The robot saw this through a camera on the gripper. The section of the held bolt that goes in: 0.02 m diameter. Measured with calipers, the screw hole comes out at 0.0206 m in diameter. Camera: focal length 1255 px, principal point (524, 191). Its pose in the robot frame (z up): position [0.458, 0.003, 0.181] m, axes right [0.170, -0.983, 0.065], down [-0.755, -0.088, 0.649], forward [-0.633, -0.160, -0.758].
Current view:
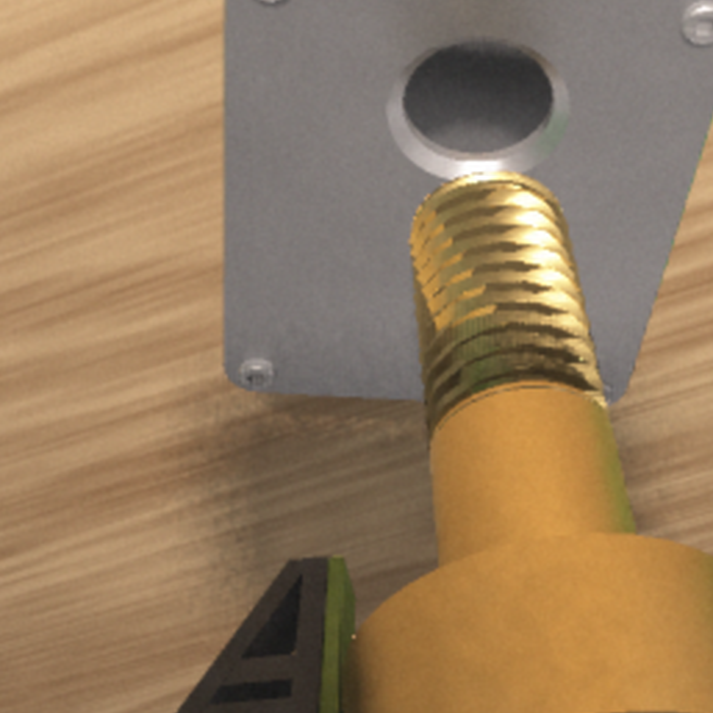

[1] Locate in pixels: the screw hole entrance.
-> (479, 113)

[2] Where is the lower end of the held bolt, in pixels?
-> (487, 227)

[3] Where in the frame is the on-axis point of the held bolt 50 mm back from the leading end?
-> (542, 575)

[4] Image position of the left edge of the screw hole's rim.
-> (402, 117)

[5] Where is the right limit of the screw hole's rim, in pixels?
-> (555, 108)

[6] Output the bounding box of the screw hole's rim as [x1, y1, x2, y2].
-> [402, 49, 555, 171]

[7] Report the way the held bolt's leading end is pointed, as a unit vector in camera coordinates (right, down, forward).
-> [-0.13, -0.64, 0.76]

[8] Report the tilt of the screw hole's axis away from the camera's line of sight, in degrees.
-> 37 degrees

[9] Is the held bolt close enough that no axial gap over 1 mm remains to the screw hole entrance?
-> no

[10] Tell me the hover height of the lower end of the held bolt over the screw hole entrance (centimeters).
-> 1.88 cm

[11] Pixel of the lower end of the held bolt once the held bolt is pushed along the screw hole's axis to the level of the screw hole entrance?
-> (481, 134)

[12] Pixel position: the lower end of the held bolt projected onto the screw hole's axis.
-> (485, 204)

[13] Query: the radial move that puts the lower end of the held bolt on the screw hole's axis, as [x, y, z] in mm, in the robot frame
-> [3.7, 0.9, 0.0]

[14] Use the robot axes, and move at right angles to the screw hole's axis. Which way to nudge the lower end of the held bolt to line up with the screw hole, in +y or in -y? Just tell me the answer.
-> +y

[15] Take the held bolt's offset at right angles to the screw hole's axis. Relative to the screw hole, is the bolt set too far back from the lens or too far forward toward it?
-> Too far back from the lens, 3.8 mm.

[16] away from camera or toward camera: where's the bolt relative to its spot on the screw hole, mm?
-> away from camera, 3.8 mm

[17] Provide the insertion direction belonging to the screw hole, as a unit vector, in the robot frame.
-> [0.00, 0.00, -1.00]

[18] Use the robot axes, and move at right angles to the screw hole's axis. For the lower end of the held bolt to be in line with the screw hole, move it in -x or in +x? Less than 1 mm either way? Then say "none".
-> +x

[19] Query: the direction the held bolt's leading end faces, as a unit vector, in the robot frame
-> [-0.02, 0.06, -1.00]

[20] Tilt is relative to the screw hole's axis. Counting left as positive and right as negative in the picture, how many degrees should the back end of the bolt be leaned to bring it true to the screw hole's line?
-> 4°

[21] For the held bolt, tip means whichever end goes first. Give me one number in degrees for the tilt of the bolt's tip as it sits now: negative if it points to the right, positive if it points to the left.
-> +4°
